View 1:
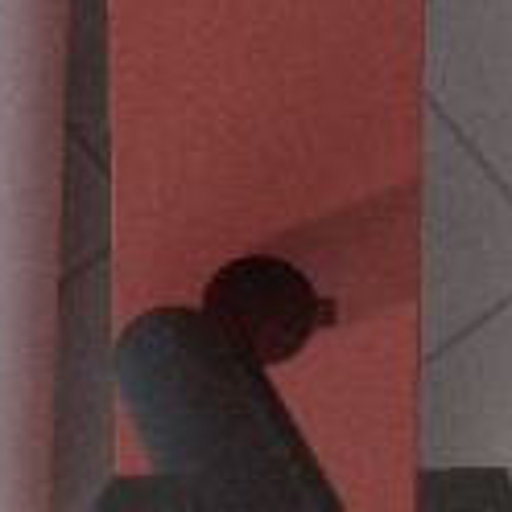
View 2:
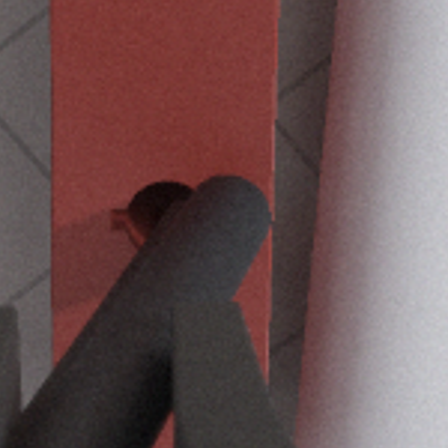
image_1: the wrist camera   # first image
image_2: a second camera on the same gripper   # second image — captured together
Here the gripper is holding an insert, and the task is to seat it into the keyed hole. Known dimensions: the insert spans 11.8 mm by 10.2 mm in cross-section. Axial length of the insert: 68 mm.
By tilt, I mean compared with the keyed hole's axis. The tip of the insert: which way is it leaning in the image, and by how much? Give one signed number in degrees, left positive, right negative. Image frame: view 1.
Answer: 14°

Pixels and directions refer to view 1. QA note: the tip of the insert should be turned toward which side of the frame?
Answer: Right

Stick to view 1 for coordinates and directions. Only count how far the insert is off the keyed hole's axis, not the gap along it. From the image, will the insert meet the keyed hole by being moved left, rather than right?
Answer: No

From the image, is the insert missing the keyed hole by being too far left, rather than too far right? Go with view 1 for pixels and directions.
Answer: Yes

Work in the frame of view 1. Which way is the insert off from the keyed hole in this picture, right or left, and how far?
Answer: Left, 6.5 mm

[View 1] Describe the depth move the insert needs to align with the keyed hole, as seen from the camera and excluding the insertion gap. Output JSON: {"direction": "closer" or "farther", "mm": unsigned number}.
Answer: {"direction": "closer", "mm": 4.5}
